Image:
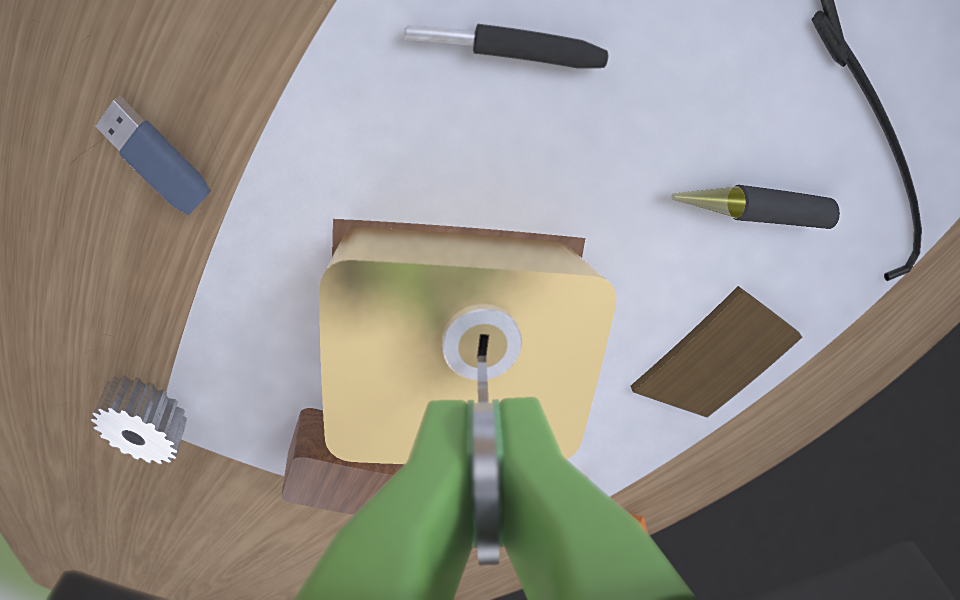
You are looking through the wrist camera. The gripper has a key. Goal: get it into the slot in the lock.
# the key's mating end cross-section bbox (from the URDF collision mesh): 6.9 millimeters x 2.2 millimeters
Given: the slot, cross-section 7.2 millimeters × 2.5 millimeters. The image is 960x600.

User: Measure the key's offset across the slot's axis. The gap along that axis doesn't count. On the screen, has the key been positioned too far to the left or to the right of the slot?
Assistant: It has been positioned too far to the left.

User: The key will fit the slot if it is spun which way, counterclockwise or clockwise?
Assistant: clockwise

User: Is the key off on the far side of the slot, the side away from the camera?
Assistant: Yes

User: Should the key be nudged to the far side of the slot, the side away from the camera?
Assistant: No

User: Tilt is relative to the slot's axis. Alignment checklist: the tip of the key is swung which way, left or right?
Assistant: right

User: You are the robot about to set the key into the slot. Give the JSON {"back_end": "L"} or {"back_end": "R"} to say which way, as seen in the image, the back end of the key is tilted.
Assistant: {"back_end": "L"}
